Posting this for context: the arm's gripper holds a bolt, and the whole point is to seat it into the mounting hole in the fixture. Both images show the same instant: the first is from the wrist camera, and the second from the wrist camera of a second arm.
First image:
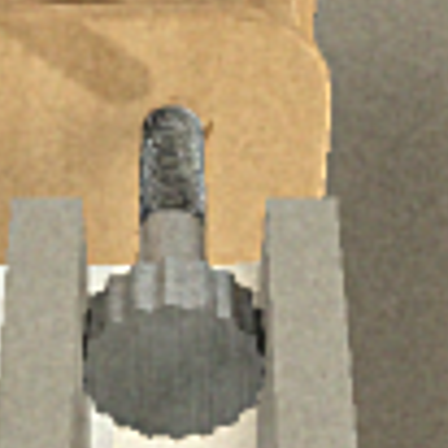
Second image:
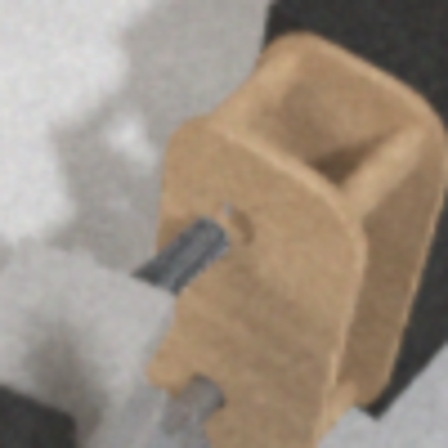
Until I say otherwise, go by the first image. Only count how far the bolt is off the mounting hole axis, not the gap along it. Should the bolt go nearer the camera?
No
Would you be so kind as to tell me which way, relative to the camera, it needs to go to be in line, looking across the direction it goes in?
Away from the camera
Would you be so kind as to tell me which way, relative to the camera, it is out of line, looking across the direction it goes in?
Toward the camera
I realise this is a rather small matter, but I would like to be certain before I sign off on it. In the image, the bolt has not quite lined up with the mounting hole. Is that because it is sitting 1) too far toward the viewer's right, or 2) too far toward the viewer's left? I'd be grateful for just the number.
2
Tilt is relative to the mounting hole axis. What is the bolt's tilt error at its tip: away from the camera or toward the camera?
The tip is off by 2° away from the camera.
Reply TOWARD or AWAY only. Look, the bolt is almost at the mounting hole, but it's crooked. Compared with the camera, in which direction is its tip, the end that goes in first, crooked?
AWAY
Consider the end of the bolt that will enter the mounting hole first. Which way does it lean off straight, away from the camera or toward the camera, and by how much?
Away from the camera, 2°
